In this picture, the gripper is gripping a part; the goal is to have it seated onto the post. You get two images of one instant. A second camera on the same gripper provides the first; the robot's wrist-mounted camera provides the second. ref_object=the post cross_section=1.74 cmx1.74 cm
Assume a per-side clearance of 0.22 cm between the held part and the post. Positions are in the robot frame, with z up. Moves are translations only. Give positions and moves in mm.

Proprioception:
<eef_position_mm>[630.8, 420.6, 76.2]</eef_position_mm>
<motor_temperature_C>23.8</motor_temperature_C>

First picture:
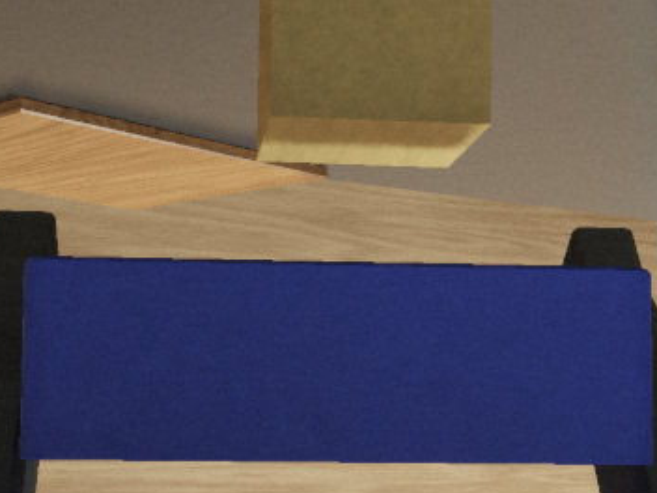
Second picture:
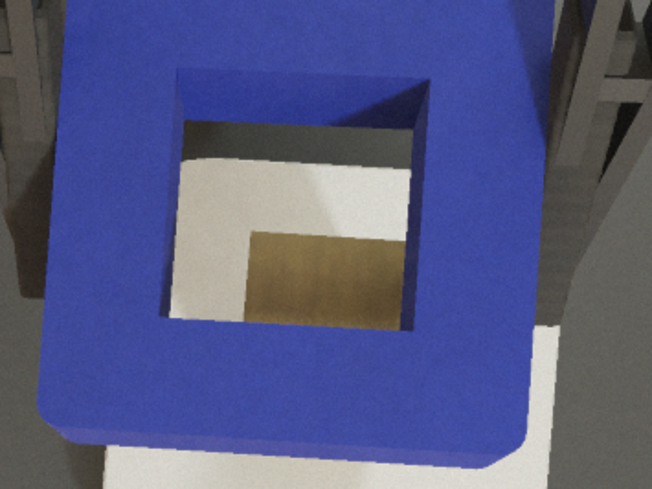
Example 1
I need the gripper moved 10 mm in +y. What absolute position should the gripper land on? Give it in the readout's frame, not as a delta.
[630.8, 430.6, 76.2]
